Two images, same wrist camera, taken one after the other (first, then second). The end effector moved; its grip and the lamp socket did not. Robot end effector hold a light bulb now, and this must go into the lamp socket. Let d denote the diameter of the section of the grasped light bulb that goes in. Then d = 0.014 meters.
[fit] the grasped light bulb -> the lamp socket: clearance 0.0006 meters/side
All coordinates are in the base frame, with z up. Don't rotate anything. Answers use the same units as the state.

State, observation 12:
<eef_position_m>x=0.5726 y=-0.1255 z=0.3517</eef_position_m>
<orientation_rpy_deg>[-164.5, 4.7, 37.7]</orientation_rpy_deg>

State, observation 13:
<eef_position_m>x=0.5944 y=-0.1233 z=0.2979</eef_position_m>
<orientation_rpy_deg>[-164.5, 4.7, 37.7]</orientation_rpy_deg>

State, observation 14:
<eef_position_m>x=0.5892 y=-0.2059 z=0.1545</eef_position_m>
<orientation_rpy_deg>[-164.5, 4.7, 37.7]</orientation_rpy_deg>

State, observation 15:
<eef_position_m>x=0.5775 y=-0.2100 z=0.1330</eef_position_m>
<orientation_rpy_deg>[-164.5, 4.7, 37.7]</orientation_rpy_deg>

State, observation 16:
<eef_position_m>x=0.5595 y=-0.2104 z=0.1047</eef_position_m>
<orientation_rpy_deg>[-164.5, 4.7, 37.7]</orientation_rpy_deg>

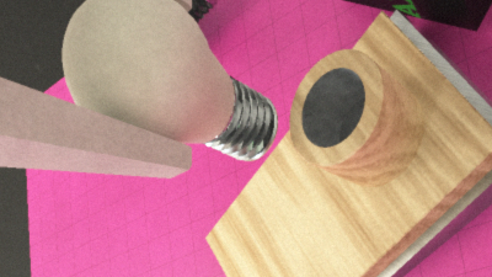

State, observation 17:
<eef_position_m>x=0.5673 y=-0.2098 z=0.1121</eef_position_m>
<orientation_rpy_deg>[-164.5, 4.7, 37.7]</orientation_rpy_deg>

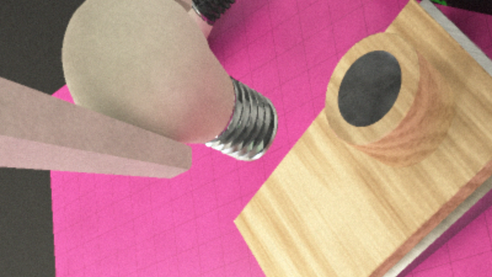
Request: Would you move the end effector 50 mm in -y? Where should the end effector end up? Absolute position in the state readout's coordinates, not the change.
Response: x=0.5673 y=-0.2598 z=0.1121
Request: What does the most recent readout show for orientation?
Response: [-164.5, 4.7, 37.7]
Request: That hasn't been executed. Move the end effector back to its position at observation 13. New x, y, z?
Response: x=0.5944 y=-0.1233 z=0.2979
